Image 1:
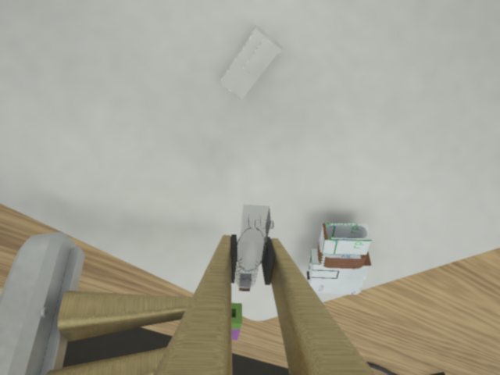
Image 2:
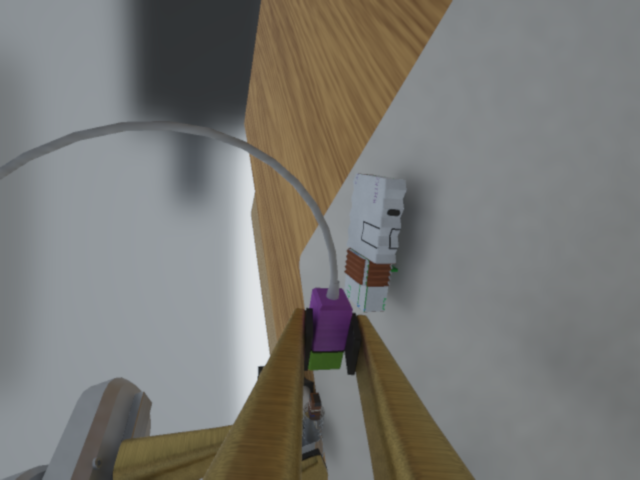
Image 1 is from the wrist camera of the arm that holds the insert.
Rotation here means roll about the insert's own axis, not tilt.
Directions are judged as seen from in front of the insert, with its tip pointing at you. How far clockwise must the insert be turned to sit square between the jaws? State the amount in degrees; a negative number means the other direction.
0

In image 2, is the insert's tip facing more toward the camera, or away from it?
toward
